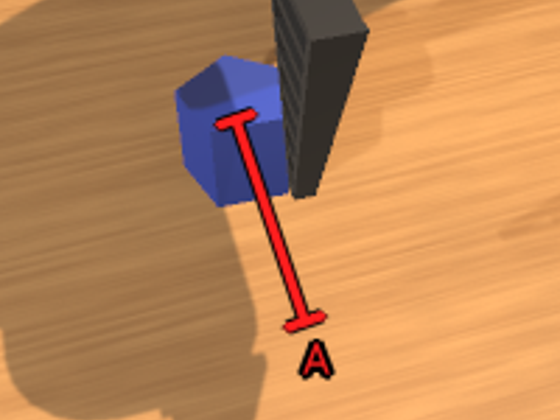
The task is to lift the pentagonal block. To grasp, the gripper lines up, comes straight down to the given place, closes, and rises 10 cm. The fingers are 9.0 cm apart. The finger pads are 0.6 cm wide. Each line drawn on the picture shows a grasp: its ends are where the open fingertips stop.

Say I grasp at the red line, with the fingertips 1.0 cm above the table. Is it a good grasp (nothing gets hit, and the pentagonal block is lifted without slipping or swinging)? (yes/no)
no
